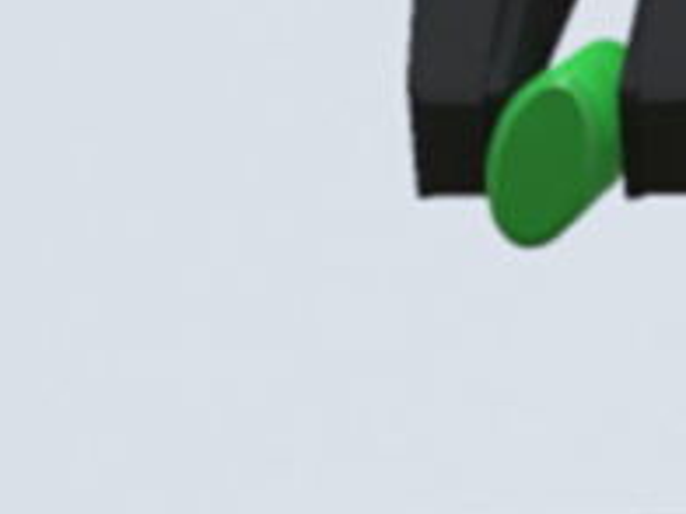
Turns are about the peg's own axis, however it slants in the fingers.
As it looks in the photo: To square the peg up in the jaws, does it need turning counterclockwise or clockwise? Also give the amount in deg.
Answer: Counterclockwise, 16°
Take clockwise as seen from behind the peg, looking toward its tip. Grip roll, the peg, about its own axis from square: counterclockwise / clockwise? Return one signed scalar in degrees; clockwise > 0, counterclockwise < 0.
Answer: -16
